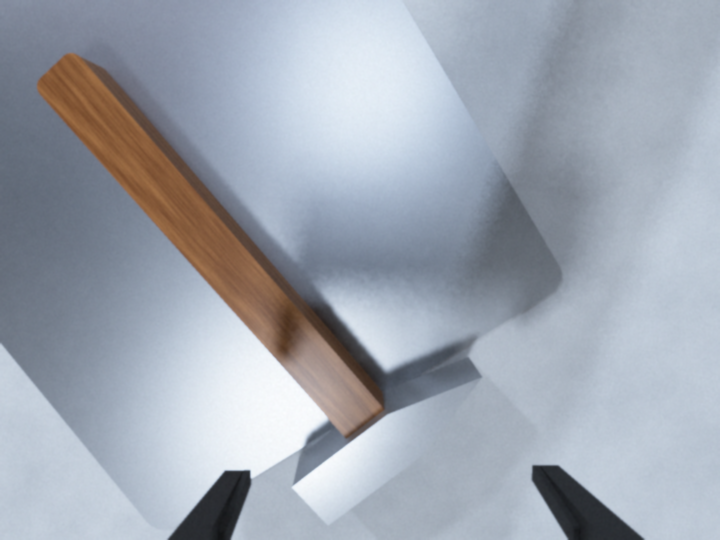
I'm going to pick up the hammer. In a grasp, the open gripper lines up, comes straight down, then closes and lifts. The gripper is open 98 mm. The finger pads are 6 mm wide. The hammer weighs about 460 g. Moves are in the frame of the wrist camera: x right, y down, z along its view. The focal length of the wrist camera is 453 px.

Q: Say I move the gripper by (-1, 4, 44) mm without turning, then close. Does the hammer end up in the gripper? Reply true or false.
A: false

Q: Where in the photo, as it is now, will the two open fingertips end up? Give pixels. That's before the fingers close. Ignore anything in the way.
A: (273, 440) and (492, 436)

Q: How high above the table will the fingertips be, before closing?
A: 29 mm

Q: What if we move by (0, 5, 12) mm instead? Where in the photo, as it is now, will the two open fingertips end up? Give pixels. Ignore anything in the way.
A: (258, 475) and (518, 471)

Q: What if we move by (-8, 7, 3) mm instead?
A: (232, 491) and (507, 487)

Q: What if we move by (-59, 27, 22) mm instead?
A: (115, 518) and (361, 514)
